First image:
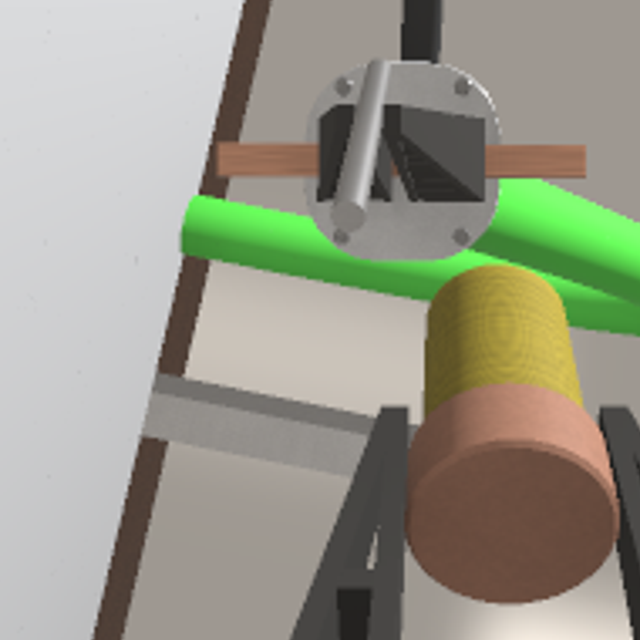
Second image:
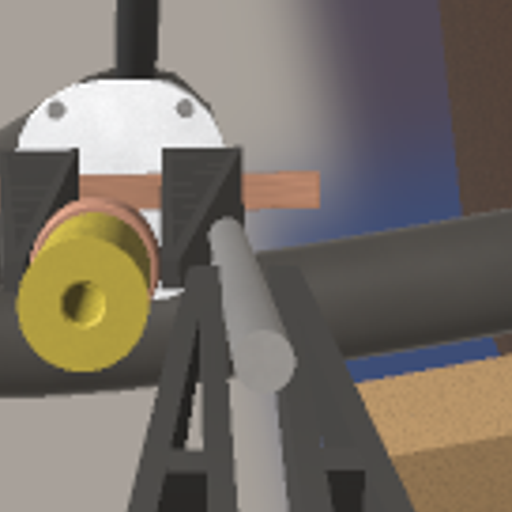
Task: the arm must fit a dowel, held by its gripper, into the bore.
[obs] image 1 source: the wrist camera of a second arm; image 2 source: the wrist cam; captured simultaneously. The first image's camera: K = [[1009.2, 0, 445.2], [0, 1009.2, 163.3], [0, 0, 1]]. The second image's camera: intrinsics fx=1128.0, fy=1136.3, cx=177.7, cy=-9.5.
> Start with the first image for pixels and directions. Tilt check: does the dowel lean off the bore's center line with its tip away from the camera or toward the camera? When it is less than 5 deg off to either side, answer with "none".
none

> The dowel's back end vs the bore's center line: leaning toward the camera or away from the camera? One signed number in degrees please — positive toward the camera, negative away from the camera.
0

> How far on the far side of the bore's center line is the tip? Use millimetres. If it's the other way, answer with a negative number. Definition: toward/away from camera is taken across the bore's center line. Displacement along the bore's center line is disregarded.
-10

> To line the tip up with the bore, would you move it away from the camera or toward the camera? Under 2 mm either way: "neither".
Away

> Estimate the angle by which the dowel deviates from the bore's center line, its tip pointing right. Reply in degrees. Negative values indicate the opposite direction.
0
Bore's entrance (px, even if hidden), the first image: (495, 325)
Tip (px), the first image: (348, 216)
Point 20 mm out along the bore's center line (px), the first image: (489, 250)
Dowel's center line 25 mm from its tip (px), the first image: (363, 145)
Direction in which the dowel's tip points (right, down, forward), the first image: [-0.01, 0.41, -0.91]
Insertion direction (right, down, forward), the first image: [0.00, 0.41, -0.91]
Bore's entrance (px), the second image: (82, 304)
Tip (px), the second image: (227, 236)
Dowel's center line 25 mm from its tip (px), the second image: (237, 272)
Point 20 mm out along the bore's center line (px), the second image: (71, 339)
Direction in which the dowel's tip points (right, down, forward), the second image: [0.00, 0.06, 1.00]
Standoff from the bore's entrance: 10 mm
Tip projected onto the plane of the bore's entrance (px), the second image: (223, 225)
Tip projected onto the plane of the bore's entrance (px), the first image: (340, 254)

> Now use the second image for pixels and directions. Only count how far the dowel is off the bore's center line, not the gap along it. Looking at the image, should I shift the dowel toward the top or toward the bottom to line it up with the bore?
Shift it toward the bottom of the image.

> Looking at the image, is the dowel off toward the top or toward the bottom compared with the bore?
It's off toward the top of the image.
